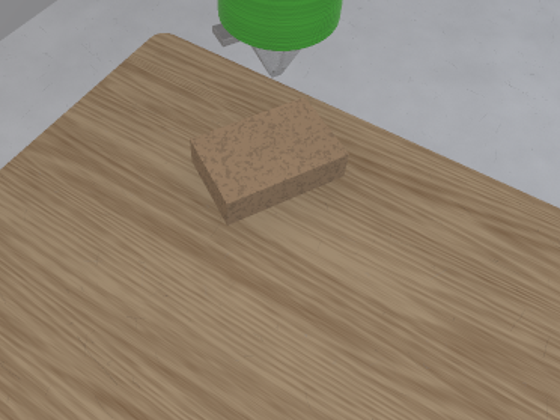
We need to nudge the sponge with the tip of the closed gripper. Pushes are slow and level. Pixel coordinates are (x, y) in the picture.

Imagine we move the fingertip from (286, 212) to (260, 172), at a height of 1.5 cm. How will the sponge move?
It slides, and turns clockwise by about 5° (seen from above).
